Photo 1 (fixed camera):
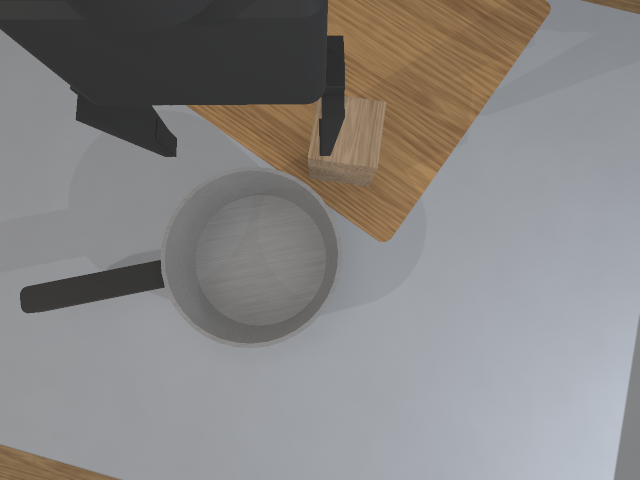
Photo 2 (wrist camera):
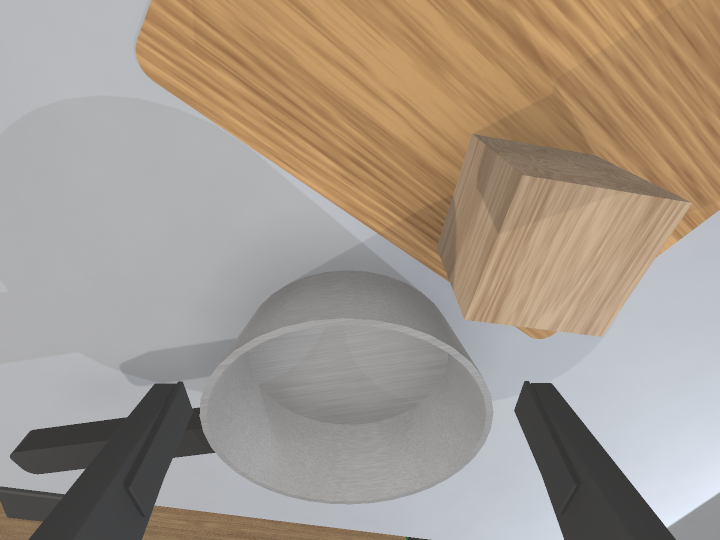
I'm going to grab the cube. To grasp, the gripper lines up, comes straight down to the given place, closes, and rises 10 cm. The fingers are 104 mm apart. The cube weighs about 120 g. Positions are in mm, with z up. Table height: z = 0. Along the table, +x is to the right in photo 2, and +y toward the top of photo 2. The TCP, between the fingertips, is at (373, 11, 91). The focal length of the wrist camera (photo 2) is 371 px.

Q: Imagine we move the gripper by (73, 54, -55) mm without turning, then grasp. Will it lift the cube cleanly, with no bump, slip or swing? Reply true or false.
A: true

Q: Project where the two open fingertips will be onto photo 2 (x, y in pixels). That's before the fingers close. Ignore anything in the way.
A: (411, 171) and (692, 173)

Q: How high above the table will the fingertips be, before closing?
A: 36 mm

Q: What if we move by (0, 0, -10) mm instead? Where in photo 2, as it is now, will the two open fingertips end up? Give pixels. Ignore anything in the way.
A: (200, 371) and (507, 371)

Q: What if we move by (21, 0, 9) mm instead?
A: (250, 419) and (601, 418)
